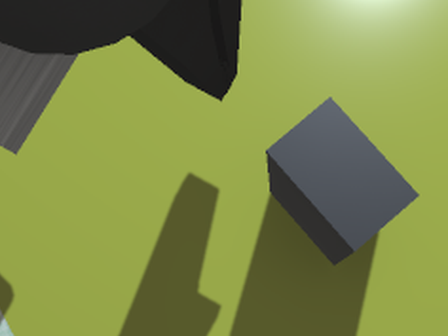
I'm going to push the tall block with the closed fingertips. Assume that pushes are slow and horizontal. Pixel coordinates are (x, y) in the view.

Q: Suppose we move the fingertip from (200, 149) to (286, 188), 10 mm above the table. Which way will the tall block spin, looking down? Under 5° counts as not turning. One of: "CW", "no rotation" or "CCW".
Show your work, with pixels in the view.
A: In the view, it goes mostly right.
The center of mass is at (332, 193). Projected to the push's height, it's at (327, 204).
The push's line passes through the center of mass.
Pushing right, through the center of mass, slides it with almost no turn.
Answer: no rotation
